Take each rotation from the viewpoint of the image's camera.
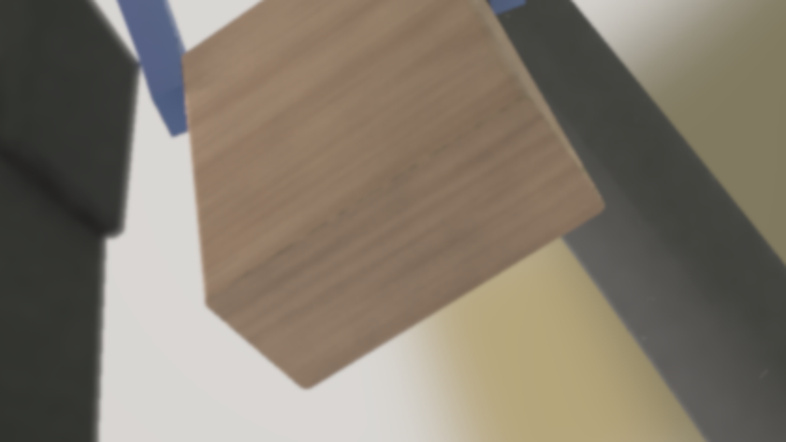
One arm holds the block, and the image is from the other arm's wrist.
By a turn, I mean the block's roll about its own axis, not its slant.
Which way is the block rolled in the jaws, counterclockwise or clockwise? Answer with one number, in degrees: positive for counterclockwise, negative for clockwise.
15.9

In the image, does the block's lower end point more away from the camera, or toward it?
toward

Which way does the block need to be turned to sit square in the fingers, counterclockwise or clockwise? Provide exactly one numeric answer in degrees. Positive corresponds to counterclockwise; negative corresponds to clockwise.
-15.9
